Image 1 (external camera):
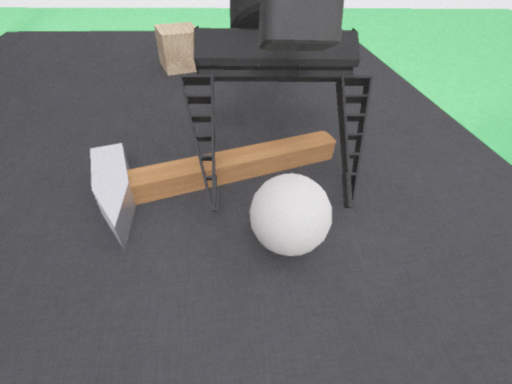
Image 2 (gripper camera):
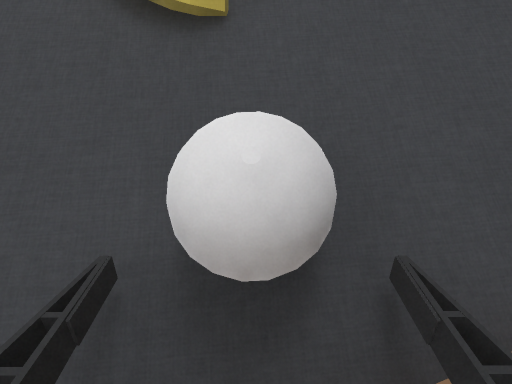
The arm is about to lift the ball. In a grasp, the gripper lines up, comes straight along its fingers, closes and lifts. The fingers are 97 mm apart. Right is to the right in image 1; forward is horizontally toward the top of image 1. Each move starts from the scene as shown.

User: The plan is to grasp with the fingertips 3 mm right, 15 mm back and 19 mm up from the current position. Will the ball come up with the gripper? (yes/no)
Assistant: yes

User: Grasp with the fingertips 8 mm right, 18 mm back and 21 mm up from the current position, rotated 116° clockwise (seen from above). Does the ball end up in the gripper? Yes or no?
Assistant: Yes

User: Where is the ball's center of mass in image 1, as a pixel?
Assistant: [290, 214]
